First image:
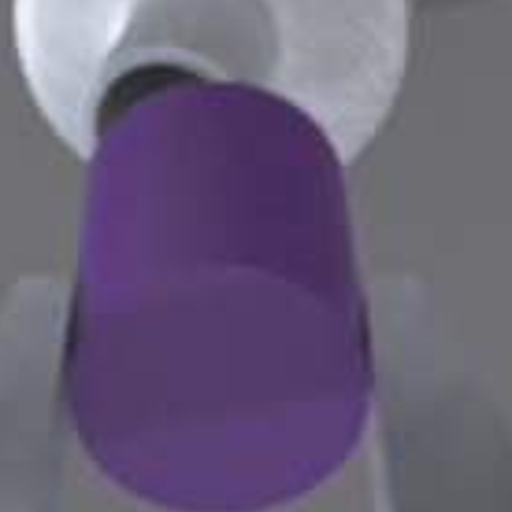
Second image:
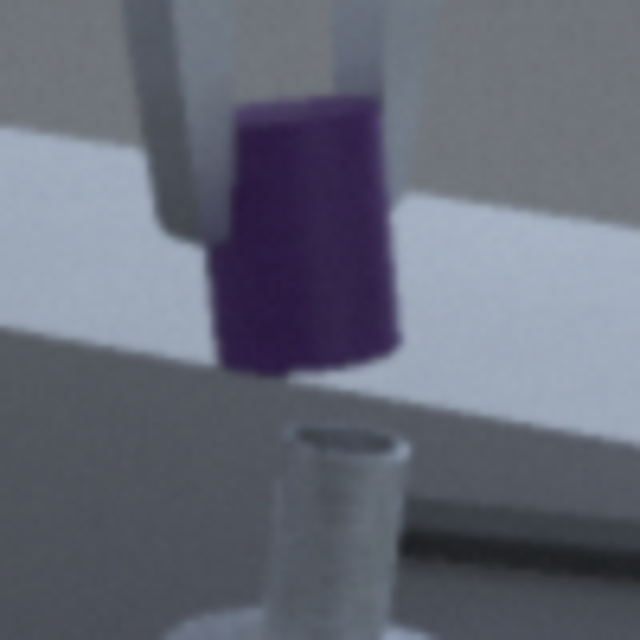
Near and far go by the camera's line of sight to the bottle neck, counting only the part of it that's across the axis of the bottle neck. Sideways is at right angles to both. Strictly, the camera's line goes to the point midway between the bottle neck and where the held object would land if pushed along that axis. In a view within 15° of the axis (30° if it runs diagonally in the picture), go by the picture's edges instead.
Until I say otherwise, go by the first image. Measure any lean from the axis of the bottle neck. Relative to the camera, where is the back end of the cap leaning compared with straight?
Away from the camera
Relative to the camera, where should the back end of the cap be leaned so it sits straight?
Toward the camera
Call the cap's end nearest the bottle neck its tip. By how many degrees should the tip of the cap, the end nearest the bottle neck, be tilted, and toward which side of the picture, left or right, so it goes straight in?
11° to the right
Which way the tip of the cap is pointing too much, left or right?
It points too much to the left.
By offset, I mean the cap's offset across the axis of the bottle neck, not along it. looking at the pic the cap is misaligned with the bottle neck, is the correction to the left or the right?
to the left
